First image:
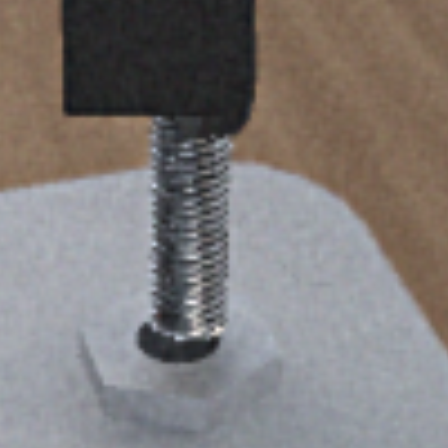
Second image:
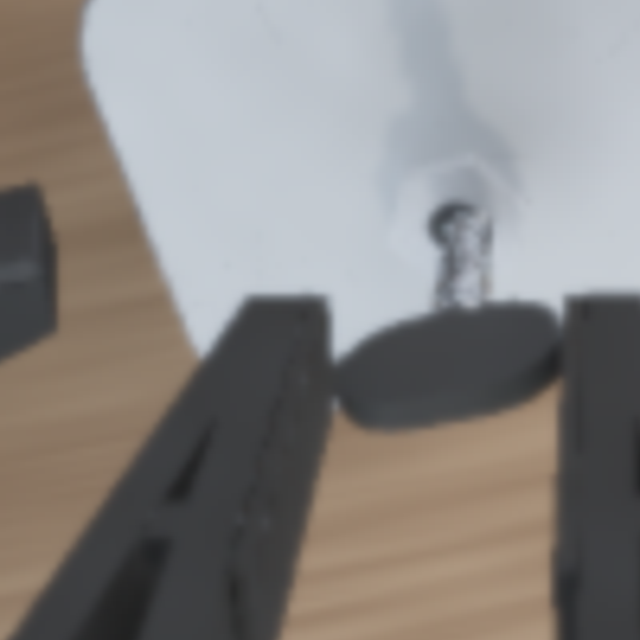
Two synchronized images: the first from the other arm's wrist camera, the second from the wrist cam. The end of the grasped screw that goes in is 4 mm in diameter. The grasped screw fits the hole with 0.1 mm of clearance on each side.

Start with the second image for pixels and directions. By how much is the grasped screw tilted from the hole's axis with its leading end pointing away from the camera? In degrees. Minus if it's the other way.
-1

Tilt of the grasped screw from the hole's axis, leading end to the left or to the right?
left

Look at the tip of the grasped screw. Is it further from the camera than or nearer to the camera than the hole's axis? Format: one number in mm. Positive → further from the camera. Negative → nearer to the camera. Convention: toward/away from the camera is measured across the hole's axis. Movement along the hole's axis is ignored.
0

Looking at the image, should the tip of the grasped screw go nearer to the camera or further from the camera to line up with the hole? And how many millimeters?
0 mm
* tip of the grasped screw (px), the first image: (187, 320)
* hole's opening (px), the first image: (178, 338)
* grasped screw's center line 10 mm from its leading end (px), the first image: (190, 146)
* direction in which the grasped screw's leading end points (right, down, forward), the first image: [0.04, 0.90, 0.44]
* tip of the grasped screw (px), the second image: (470, 235)
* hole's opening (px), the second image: (455, 228)
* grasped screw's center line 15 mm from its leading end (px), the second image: (455, 343)
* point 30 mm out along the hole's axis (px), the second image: (394, 450)
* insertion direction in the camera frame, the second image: [0.03, -0.34, 0.94]
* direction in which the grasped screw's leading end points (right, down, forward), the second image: [-0.02, -0.38, 0.92]
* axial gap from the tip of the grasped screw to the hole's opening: 0 mm
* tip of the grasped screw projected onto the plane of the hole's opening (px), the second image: (470, 234)
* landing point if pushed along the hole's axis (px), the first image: (187, 324)
